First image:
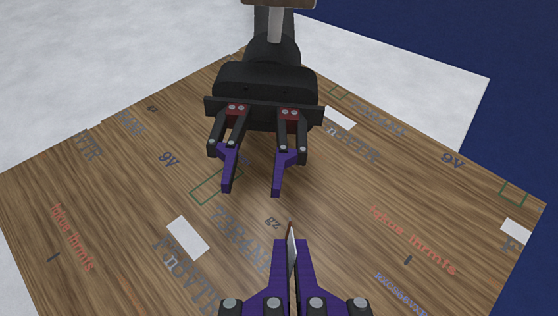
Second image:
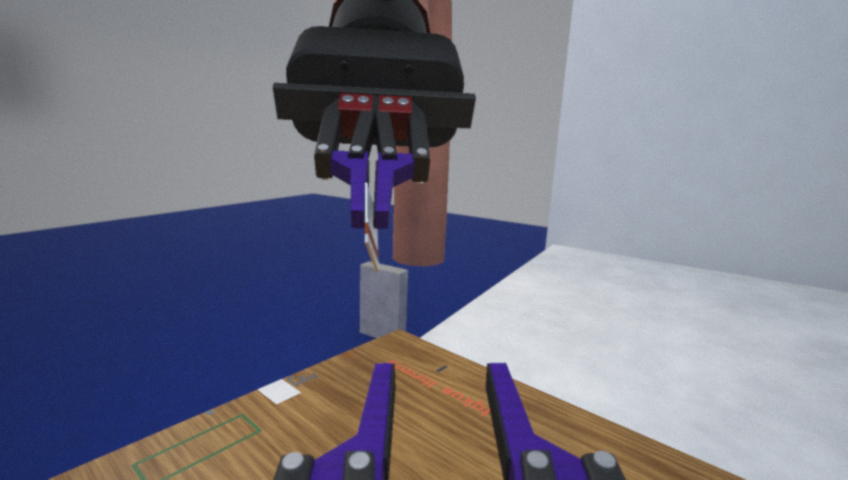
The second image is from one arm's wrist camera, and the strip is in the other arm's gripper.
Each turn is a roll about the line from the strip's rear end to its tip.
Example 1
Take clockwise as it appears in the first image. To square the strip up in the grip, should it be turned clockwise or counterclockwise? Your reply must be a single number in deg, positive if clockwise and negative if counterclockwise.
-13
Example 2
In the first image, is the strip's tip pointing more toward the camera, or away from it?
away
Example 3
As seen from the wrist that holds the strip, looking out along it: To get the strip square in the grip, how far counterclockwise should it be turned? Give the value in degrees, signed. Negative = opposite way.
13
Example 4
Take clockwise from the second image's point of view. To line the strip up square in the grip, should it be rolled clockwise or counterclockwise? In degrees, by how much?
clockwise, 13°
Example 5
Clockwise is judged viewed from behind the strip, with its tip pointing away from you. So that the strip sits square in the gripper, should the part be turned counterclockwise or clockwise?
counterclockwise
